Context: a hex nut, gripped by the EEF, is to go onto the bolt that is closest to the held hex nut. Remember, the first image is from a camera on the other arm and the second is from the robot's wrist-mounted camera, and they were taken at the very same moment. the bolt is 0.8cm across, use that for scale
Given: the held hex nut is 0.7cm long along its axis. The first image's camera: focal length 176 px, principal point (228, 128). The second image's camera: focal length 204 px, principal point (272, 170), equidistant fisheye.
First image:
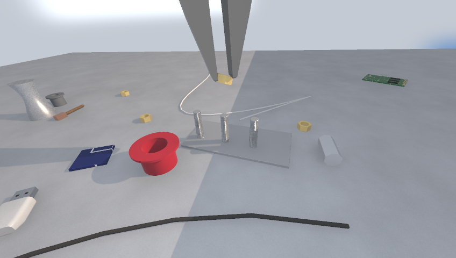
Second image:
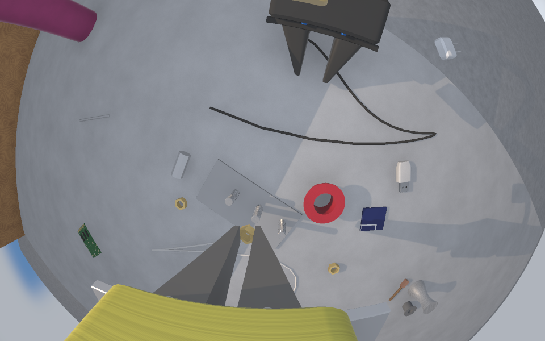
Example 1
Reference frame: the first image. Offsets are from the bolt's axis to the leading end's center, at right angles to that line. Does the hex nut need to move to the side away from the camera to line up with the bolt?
Yes
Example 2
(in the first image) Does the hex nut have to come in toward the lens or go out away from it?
out
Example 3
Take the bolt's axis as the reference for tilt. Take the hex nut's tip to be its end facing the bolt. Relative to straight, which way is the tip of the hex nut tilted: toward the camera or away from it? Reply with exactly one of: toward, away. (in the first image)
toward
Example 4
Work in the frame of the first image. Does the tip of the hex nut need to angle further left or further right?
Further right
